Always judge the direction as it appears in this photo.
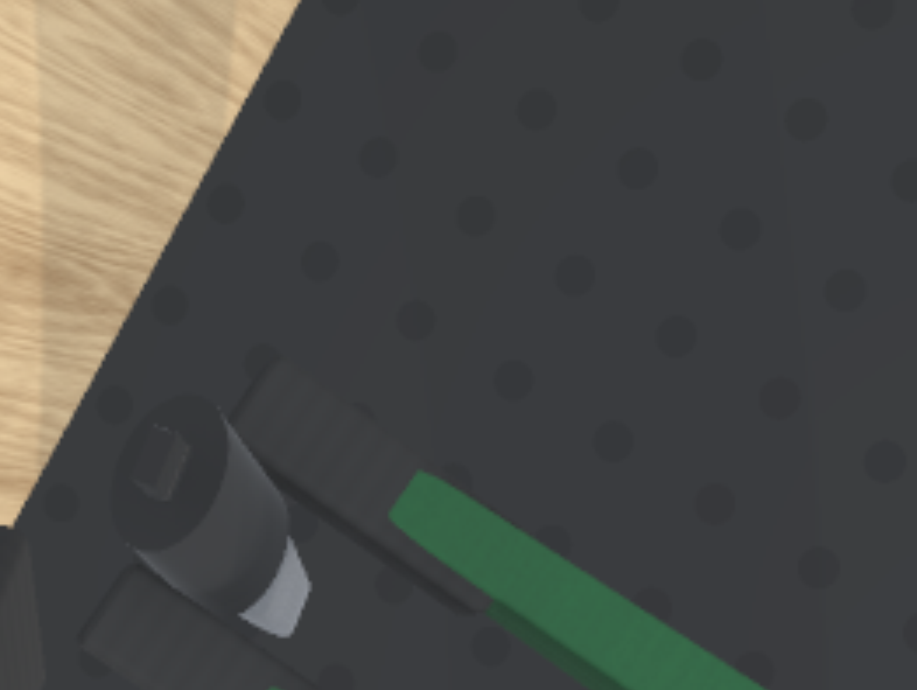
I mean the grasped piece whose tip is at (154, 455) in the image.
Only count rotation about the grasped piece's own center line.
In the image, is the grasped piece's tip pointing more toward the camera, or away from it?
Toward
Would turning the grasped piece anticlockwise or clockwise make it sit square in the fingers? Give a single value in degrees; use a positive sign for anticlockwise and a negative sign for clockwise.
-13
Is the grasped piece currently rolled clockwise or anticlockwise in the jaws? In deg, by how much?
Anticlockwise, 13 degrees
